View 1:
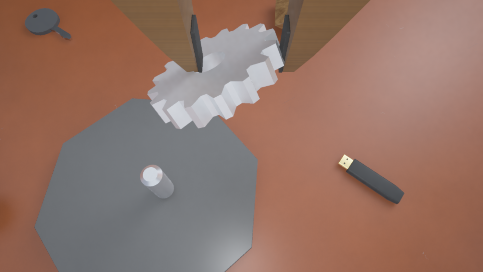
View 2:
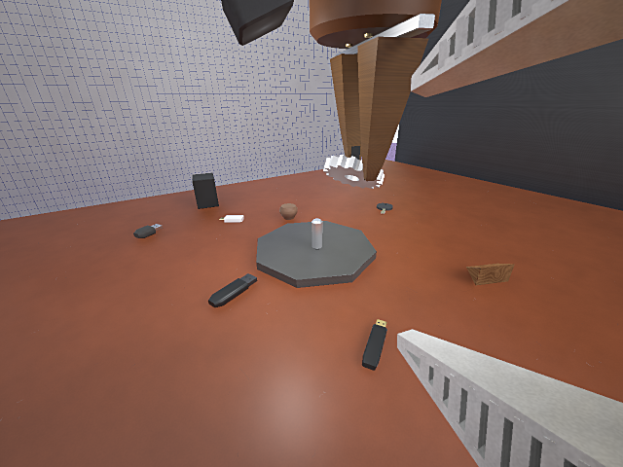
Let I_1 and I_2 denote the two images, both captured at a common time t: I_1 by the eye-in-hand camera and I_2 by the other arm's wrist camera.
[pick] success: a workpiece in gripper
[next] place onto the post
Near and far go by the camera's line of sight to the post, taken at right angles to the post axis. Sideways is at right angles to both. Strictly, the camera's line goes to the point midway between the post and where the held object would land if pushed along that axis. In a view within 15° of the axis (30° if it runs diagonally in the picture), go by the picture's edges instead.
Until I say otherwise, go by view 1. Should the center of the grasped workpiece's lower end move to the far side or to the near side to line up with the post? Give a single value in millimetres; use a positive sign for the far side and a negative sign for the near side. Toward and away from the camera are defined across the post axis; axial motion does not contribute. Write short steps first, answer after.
View 1: bottom at [219, 81], post at [150, 174]
View 2: bottom at [351, 177], post at [317, 219]
Let g be the gap along the axis, d the offset away from view 1's camera, and s the offset to the right in view 1
s ≈ 43.6 mm
In view 1 it looks 8.3 mm out along the axis: 0.39 g + 0.87 d - 0.32 s = 8.3
In view 2 it looks 35.7 mm out along the axis: 0.92 g + 0.26 d - 0.3 s = 35.7
Solving: g = 52.4 mm, d = 2.1 mm
Final answer: -2.1
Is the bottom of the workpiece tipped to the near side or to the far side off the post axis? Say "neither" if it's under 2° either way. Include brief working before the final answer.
Bottom at [219, 81]
10 mm back along its center line: [207, 59]
If it were straight, that would be at [217, 65]
The difference has a component of 12.7 px to the far side
At about 2.38 px/mm, that's 12.7 / 2.38 = 5.3 mm
Its upper end leans asin(5.3 / 10) = 32° that way, so its bottom points to the near side
Final answer: near side
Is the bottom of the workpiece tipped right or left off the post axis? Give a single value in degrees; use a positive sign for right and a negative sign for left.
+10
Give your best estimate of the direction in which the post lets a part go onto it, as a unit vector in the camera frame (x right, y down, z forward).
[0.00, 0.40, 0.92]
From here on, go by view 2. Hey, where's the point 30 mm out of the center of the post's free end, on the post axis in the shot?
[316, 192]
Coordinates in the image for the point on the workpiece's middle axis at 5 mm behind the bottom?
[353, 172]
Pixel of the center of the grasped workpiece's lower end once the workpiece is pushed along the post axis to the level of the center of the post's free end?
[349, 232]
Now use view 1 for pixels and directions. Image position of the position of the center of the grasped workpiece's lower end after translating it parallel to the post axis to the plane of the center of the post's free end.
[225, 135]
